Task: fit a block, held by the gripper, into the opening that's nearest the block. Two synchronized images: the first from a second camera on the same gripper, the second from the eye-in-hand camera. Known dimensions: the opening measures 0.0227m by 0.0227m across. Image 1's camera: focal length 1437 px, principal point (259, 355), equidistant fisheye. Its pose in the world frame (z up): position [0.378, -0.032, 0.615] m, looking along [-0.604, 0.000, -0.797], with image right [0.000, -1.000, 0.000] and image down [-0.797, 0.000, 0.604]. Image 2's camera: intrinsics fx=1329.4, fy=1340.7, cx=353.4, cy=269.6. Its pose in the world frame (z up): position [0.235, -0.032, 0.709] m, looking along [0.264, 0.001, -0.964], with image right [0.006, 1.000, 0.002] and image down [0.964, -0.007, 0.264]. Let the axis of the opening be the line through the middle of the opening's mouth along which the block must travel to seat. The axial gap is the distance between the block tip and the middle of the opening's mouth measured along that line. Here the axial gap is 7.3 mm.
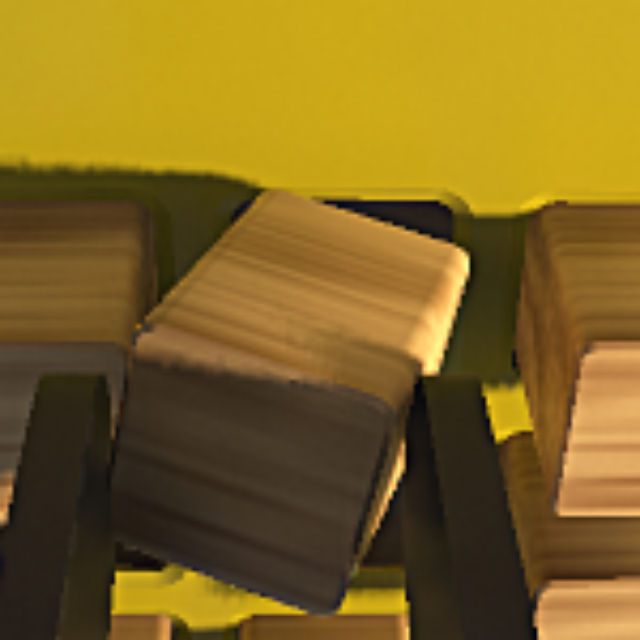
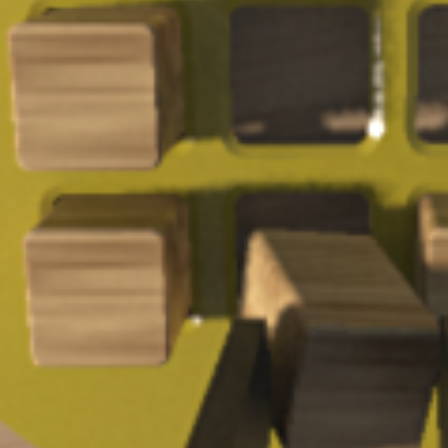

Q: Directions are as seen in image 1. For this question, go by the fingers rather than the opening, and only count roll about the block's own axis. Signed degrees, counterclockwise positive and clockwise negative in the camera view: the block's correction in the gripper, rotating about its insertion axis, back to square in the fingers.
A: 12°
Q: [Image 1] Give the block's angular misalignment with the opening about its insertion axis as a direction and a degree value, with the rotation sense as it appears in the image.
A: clockwise 10 deg
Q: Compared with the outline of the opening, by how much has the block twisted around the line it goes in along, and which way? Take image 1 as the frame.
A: Clockwise, 10°.
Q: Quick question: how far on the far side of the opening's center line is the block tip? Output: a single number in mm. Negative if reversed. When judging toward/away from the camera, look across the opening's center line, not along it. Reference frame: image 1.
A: -3.3
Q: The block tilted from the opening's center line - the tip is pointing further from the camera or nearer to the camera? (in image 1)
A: further
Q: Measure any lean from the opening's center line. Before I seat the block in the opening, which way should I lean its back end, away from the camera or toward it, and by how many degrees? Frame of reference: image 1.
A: Away from the camera, by 13 degrees.
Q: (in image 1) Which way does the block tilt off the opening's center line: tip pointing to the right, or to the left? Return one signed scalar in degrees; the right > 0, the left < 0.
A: +16
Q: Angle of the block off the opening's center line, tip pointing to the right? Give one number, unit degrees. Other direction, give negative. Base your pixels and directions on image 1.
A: +16
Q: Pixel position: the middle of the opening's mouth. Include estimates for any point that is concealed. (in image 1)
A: (340, 297)
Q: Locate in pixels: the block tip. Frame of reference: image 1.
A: (342, 312)
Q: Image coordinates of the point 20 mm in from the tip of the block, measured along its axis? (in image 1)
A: (285, 402)
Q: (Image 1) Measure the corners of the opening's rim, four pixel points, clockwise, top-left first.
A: (230, 204), (457, 205), (440, 383), (233, 383)
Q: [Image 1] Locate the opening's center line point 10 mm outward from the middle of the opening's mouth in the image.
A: (345, 355)
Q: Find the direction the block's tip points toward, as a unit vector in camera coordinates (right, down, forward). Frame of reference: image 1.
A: [0.30, -0.42, 0.86]
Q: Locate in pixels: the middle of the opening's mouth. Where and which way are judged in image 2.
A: (302, 260)
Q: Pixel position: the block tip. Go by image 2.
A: (303, 291)
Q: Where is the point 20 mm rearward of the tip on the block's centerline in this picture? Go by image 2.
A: (338, 350)
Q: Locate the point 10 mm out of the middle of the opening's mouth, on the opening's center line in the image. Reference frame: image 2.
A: (300, 276)
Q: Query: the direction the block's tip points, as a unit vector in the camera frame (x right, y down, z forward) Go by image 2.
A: [-0.30, -0.43, 0.85]
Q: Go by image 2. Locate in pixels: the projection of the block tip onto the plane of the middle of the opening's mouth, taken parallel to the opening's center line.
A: (304, 279)
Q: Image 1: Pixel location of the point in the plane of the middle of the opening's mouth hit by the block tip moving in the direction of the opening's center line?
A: (339, 271)
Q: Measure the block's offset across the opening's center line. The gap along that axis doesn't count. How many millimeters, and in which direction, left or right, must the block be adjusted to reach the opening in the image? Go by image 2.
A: 0.7 mm, left
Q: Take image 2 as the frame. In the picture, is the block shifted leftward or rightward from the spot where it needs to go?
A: It's shifted rightward.
